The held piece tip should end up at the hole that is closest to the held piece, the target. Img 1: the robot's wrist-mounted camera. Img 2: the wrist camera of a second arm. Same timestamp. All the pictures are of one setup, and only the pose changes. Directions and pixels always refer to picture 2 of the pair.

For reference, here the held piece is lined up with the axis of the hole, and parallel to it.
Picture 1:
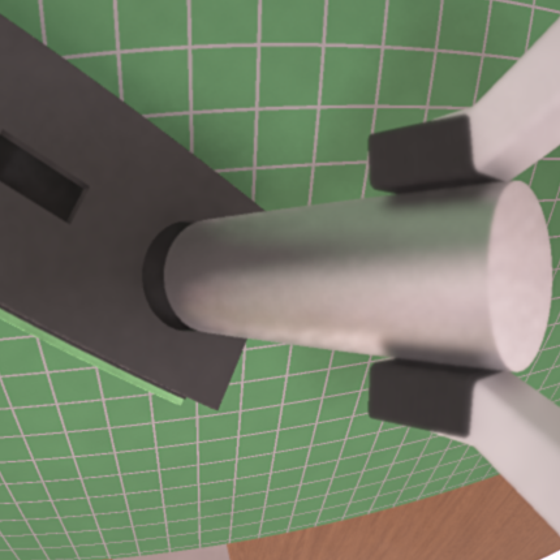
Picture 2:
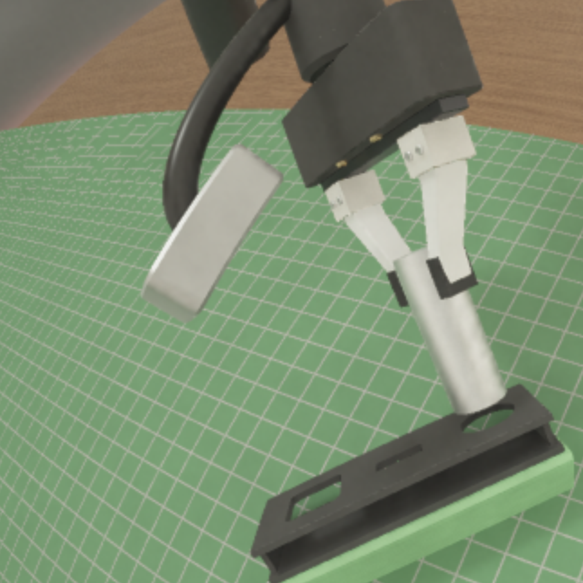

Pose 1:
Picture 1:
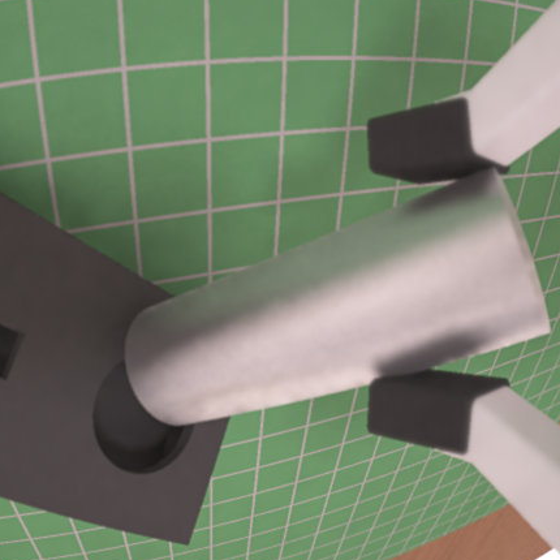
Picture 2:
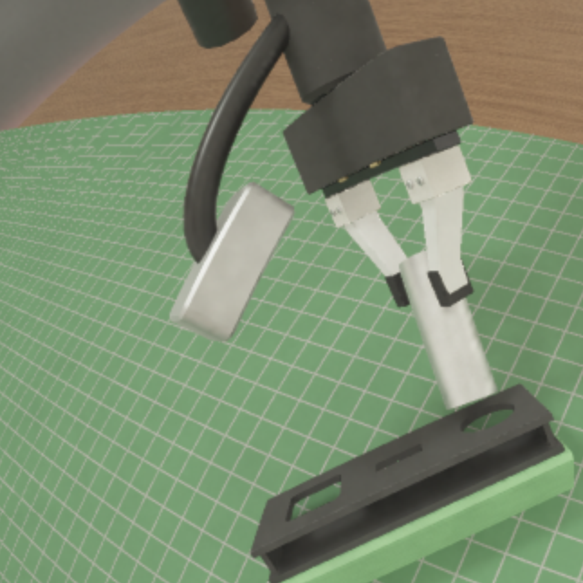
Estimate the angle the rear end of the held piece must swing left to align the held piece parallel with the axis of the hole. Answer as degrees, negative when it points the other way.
3
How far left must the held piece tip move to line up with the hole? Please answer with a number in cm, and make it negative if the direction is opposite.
-0.3
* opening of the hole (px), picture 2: [487, 417]

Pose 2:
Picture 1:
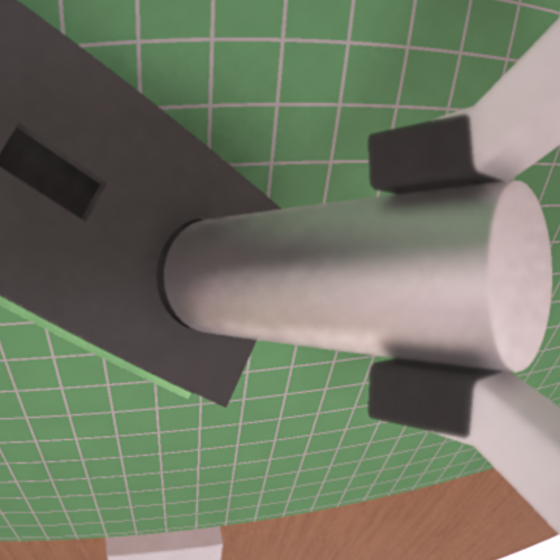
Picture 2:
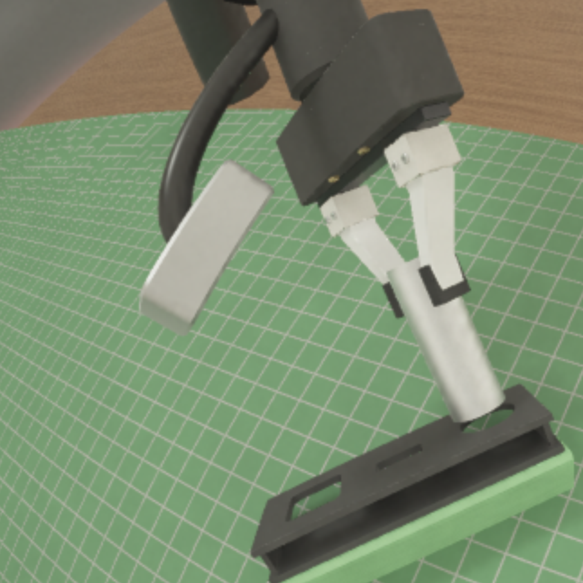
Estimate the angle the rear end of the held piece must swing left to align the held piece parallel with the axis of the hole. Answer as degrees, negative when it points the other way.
-2
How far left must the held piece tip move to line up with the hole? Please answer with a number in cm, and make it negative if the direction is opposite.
-0.2
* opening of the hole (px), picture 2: [487, 417]

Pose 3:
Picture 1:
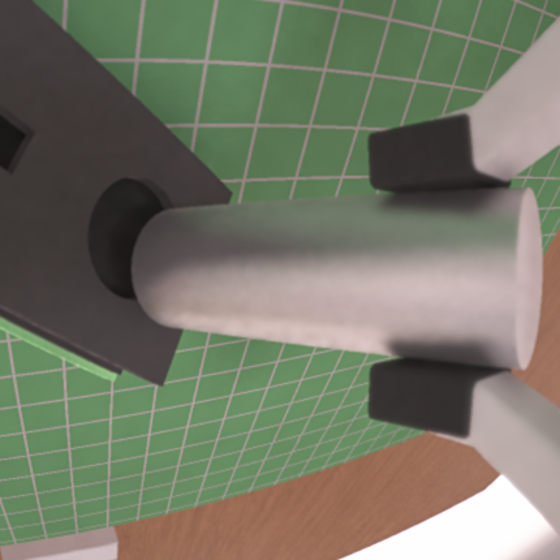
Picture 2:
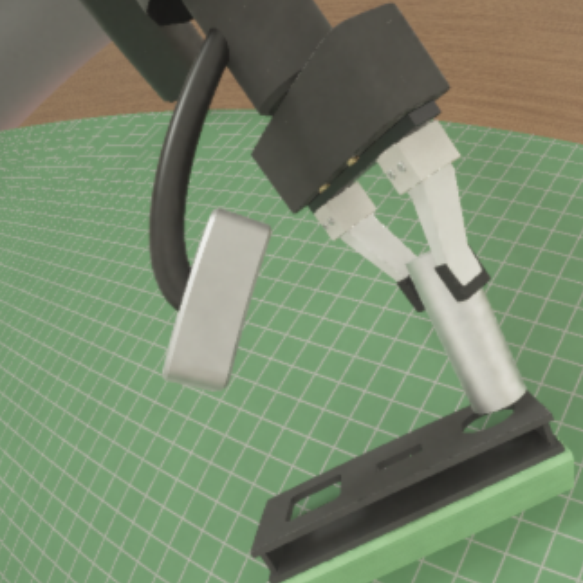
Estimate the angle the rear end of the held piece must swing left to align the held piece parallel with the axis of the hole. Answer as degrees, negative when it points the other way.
-3
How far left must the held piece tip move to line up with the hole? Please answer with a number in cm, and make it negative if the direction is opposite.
0.9
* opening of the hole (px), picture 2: [487, 417]

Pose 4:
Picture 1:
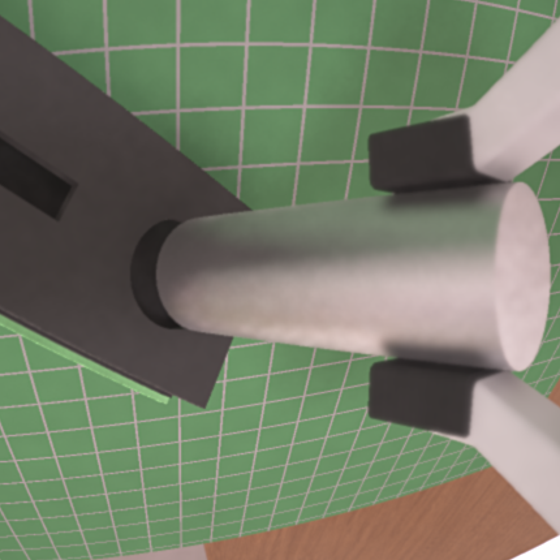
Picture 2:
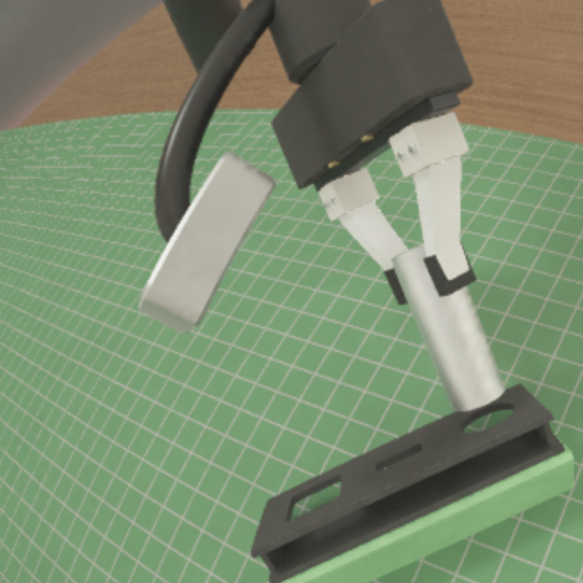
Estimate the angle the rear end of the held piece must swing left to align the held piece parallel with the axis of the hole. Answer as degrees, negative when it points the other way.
0
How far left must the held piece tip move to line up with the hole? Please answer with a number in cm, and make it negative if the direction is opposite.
0.0
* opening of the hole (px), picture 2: [487, 417]
